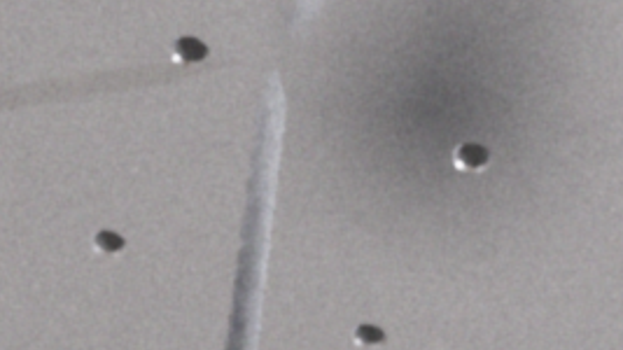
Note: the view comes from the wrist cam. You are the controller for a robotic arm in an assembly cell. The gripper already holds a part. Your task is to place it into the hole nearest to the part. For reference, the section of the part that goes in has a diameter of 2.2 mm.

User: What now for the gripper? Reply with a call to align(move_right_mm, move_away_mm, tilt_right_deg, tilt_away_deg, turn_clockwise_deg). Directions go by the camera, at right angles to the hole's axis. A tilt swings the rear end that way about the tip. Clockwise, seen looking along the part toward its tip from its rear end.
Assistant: align(-6.7, 2.2, -6, -4, 0)
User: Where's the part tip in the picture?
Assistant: (275, 71)
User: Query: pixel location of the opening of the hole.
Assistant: (189, 51)
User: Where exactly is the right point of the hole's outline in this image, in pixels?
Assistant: (205, 56)
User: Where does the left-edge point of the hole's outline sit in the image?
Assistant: (173, 46)
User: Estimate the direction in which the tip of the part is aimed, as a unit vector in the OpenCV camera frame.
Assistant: [0.03, -0.73, 0.68]
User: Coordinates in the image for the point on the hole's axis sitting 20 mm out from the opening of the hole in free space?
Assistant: (130, 233)
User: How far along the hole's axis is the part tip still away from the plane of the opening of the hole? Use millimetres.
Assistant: 2 mm
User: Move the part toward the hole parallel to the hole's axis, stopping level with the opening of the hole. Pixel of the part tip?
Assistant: (279, 56)
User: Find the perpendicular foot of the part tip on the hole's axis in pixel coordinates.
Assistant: (184, 66)
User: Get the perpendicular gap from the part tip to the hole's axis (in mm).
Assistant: 7 mm
